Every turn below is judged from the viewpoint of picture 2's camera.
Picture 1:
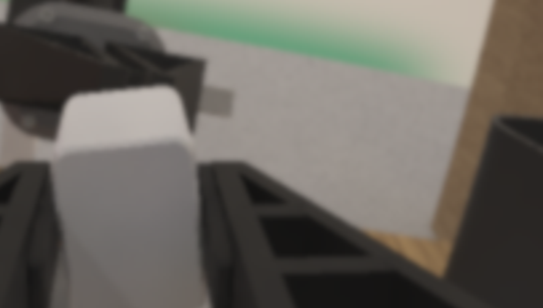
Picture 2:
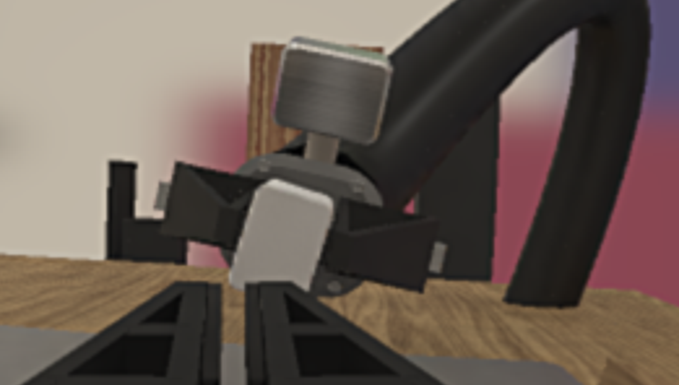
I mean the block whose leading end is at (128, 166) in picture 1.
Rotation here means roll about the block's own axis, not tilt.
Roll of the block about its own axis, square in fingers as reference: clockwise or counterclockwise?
Clockwise
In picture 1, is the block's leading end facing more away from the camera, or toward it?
Away
